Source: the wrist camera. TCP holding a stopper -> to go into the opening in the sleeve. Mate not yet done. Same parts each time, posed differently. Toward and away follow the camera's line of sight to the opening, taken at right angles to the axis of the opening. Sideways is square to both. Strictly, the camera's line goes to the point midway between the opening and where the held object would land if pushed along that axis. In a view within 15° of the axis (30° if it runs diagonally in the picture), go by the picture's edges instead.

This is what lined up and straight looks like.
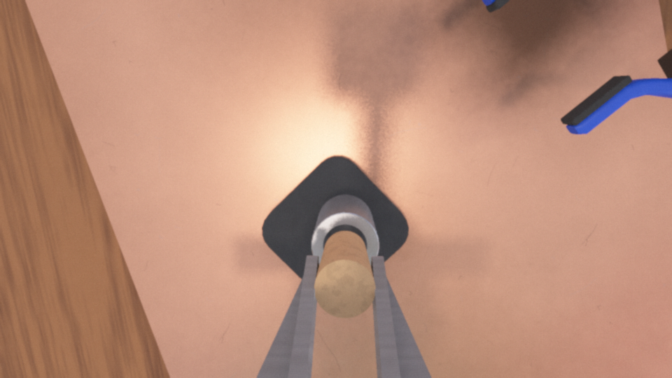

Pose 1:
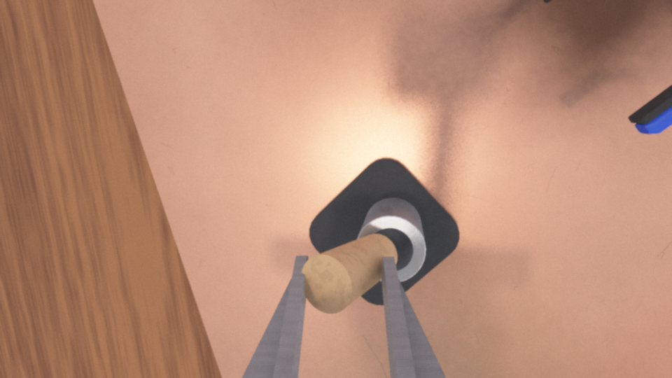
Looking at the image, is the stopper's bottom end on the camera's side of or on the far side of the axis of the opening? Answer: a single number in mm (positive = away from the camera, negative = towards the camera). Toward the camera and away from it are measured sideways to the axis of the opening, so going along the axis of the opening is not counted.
0.9
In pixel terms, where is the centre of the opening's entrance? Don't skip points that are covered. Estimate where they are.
(390, 250)
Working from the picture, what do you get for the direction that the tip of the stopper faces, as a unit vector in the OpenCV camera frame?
[0.50, -0.11, 0.86]

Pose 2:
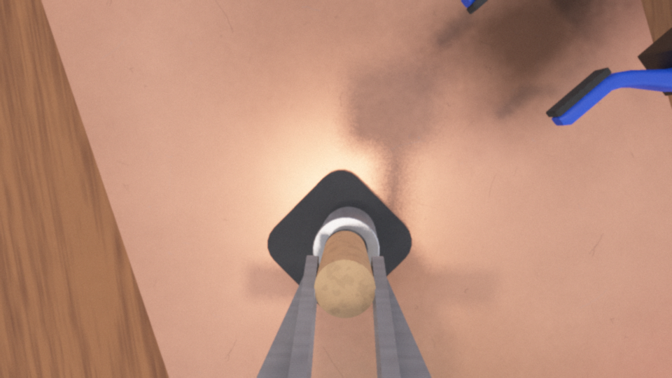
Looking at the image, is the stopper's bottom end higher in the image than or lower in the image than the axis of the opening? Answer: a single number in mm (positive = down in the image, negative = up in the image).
-1.8
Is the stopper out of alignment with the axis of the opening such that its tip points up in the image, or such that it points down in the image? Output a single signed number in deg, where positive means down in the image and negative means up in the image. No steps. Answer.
-5.7
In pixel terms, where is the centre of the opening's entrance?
(346, 250)
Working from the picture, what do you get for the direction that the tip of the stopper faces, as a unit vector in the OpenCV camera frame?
[0.02, -0.16, 0.99]

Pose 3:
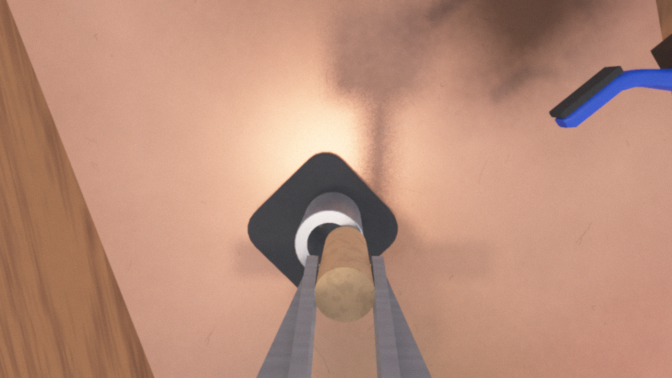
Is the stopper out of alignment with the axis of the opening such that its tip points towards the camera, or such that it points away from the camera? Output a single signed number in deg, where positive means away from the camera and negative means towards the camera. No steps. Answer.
-6.0
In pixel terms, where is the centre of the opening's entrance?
(329, 244)
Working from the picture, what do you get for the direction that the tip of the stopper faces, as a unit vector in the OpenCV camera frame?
[0.03, -0.26, 0.96]

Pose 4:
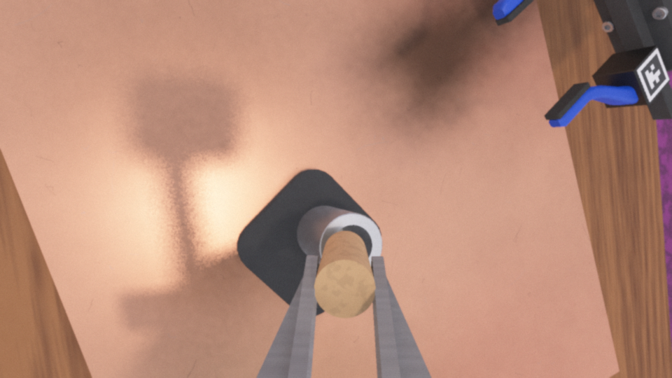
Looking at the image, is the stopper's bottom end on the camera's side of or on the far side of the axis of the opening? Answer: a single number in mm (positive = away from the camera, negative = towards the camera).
-5.0
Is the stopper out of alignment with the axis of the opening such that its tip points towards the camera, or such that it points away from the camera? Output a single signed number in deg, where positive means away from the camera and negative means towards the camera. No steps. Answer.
13.7
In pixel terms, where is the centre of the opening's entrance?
(352, 246)
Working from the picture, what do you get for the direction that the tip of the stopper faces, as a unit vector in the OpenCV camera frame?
[0.02, -0.16, 0.99]

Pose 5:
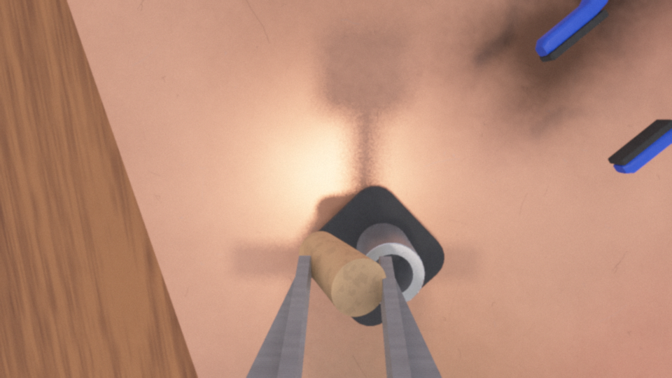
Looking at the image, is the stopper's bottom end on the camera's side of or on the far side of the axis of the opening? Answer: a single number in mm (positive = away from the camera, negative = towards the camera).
-16.6
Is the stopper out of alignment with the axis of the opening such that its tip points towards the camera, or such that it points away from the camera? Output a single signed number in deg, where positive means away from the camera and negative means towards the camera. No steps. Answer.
-4.9
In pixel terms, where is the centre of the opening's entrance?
(391, 274)
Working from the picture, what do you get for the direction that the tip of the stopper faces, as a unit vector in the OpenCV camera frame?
[-0.36, -0.15, 0.92]

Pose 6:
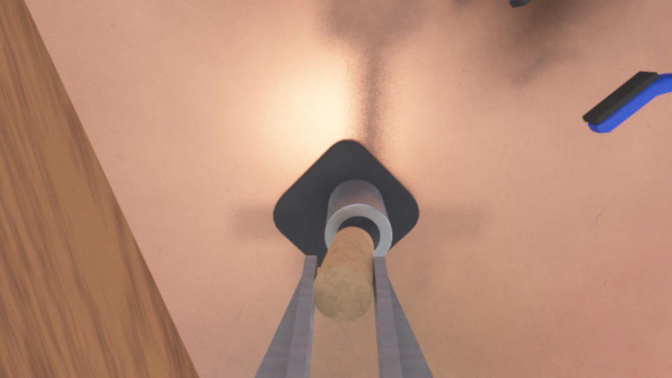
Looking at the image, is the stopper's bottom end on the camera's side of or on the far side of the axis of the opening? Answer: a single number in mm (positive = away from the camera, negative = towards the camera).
0.6
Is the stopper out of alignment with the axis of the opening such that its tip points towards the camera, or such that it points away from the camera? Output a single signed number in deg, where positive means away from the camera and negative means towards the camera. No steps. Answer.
0.6
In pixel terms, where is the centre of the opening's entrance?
(358, 236)
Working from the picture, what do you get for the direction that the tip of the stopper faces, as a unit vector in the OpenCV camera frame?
[0.13, -0.25, 0.96]

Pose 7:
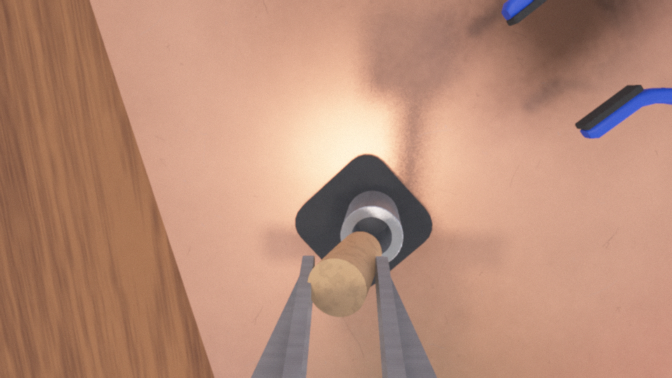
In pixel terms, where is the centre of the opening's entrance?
(371, 236)
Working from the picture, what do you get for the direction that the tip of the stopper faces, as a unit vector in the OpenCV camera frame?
[0.25, -0.14, 0.96]
